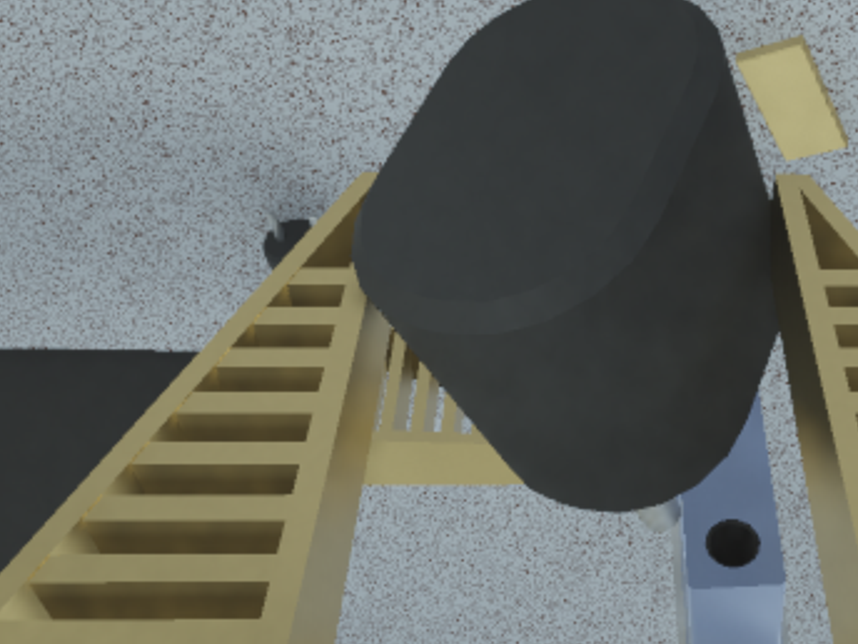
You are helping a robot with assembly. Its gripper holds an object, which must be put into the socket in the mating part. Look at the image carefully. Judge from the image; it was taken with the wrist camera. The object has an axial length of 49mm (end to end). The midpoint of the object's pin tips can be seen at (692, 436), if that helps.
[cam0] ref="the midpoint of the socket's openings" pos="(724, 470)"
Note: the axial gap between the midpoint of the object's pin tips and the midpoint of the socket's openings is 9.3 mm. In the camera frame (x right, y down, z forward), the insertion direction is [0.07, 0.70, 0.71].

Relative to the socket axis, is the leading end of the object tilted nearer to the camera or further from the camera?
Further
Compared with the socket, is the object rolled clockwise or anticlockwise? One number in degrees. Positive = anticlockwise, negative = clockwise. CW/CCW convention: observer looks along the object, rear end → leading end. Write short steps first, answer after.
Across its leading end, its midline runs from (675, 432) to (709, 440)
Matched to the socket, that would run from (674, 440) to (710, 432)
So it's rolled about 25° clockwise
Answer: -25
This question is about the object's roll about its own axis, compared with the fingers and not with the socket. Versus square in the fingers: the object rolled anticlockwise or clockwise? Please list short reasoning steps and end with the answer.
Across its leading end, its midline runs from (675, 432) to (709, 440)
Square in the fingers, that would run from (674, 439) to (710, 433)
So it's rolled about 24° clockwise
Answer: Clockwise
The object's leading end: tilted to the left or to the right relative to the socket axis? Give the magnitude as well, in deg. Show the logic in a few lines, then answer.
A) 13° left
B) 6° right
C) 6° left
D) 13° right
Leading end at (692, 436)
30 mm back along its center line: (608, 275)
If it were straight, that would be at (685, 238)
The difference has a component of 76.9 px to the left
At about 11.21 px/mm, that's 76.9 / 11.21 = 6.9 mm
Its rear end leans asin(6.9 / 30) = 13° that way, so its leading end points to the right
Answer: D
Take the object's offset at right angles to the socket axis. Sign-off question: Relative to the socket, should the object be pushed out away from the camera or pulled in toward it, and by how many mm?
Out away from the camera, 1.8 mm
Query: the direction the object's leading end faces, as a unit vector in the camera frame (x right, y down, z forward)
[0.31, 0.59, 0.75]
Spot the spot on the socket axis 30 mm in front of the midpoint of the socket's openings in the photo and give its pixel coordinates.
(725, 294)
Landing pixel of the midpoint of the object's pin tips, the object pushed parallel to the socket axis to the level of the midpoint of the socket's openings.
(694, 483)
